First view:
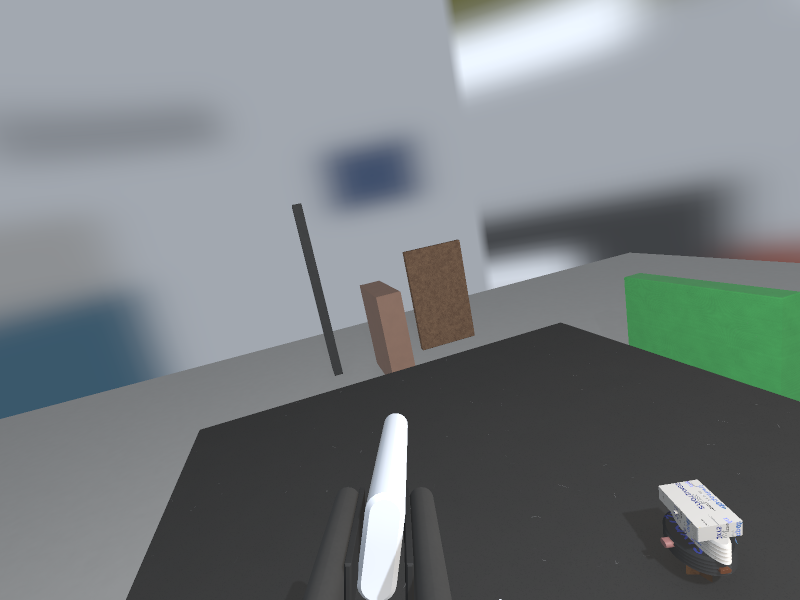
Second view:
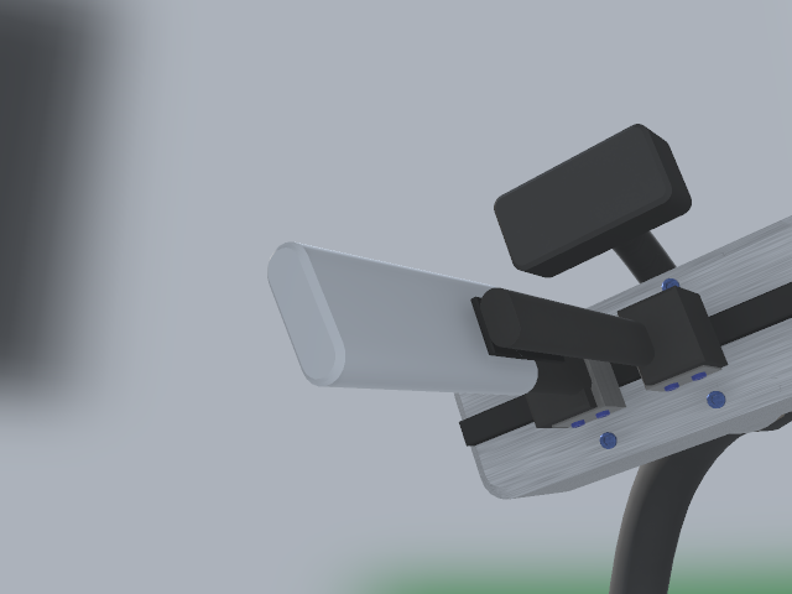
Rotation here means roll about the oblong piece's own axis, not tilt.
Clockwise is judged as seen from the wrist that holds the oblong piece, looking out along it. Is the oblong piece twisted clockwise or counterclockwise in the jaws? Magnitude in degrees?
clockwise, 7°
